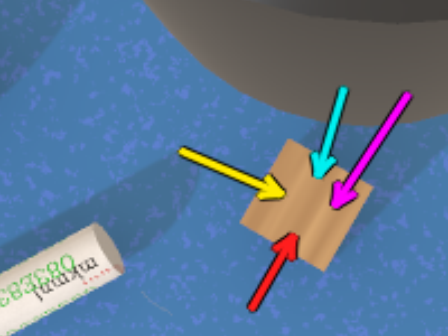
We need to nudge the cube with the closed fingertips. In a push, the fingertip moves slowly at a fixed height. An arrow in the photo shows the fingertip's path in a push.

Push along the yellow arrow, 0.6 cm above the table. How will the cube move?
It slides along with almost no turn.
